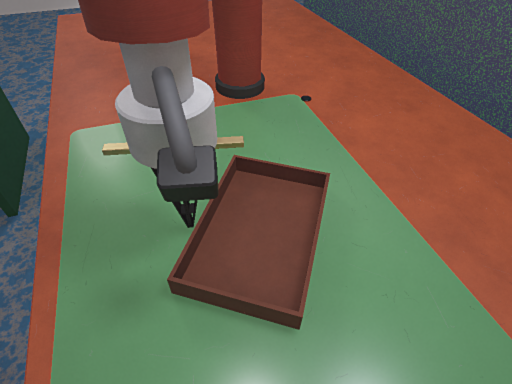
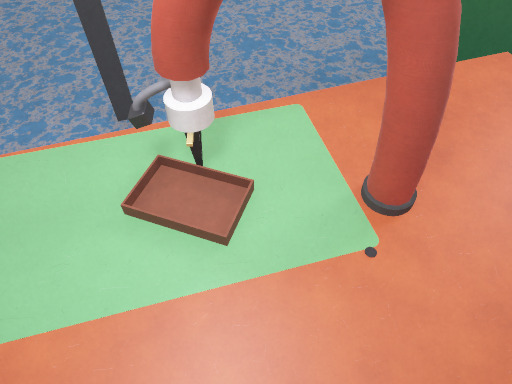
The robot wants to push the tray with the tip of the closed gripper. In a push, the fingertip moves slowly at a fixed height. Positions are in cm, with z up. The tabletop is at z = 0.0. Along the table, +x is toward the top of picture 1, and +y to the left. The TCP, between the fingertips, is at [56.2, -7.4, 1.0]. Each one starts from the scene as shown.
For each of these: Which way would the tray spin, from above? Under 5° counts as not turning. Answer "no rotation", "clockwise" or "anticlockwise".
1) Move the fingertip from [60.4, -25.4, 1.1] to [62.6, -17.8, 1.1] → anticlockwise
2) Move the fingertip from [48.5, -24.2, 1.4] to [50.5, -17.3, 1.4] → clockwise
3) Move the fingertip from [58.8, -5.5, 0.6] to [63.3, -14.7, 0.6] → clockwise
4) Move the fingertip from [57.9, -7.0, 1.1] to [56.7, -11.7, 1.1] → no rotation
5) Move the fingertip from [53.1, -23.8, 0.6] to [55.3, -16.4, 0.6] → no rotation
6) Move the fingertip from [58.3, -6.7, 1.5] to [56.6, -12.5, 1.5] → no rotation
